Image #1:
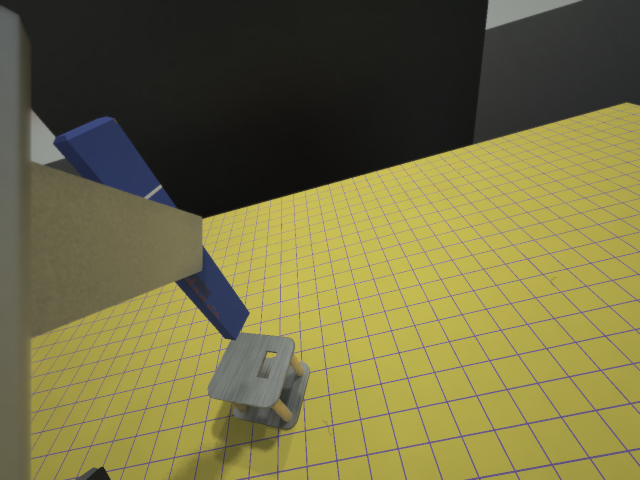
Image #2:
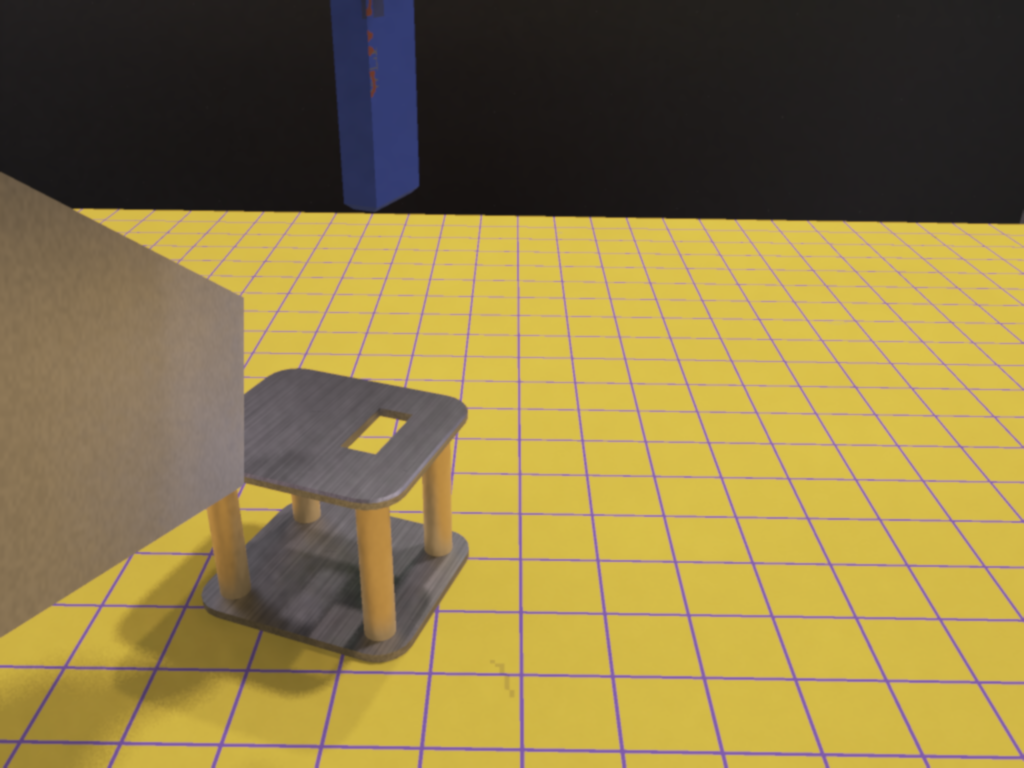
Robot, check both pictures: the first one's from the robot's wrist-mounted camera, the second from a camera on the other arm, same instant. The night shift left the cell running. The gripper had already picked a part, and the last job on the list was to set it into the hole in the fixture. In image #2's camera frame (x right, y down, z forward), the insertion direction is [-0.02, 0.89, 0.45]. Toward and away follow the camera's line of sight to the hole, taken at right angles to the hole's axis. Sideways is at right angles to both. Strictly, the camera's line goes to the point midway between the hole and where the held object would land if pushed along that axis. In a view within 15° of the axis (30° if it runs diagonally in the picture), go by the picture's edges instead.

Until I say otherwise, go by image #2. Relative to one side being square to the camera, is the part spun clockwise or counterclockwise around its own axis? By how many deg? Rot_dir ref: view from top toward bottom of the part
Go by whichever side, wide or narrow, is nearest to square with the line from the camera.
Clockwise, 30°
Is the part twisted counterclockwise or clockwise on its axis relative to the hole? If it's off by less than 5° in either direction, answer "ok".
ok
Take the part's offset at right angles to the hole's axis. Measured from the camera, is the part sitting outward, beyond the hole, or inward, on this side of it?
Inward
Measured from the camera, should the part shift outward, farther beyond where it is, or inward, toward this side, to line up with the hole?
Outward
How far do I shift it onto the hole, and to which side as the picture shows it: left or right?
2.6 mm to the left
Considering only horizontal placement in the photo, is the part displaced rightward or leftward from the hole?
It's displaced rightward.
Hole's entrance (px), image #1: (267, 364)
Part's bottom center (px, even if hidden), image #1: (238, 326)
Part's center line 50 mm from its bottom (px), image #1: (160, 226)
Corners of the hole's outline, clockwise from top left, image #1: (266, 350), (277, 351), (267, 378), (256, 376)
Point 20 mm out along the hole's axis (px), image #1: (250, 343)
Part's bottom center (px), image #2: (383, 200)
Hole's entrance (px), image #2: (377, 430)
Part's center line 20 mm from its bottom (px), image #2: (375, 43)
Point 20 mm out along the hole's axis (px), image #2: (370, 313)
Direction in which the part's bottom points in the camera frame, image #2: [-0.02, 0.89, 0.45]
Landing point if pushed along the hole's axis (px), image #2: (395, 443)
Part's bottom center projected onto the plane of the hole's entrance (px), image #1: (273, 370)
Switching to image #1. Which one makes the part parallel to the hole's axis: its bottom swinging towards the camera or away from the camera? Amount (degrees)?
0°
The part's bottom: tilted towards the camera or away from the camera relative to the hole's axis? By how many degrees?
0°
